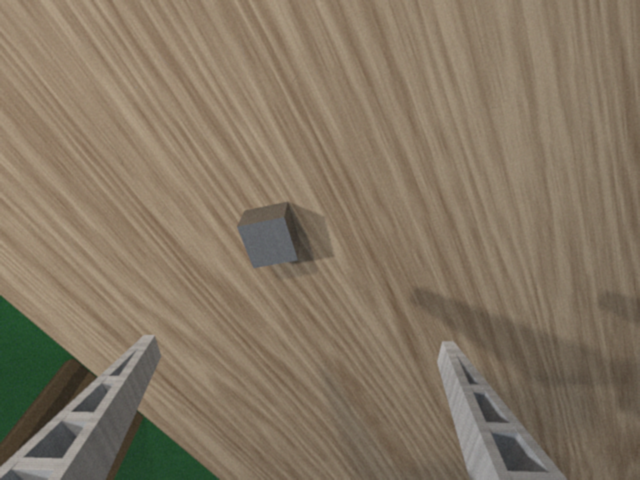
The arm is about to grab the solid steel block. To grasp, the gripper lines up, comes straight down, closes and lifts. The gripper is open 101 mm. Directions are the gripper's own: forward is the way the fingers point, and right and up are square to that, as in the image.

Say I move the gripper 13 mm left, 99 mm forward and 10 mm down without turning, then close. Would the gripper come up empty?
No

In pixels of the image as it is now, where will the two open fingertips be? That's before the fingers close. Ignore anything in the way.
[207, 234] and [372, 236]

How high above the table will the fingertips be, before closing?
8 mm

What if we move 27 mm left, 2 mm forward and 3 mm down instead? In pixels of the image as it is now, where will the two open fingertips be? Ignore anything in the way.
[89, 346] and [362, 352]

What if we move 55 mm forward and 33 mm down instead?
[214, 312] and [402, 315]

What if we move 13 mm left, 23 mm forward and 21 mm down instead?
[162, 340] and [389, 345]

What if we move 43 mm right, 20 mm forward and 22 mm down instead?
[285, 348] and [519, 354]

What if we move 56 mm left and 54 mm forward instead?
[91, 260] and [296, 264]

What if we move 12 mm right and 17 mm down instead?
[200, 377] and [465, 383]
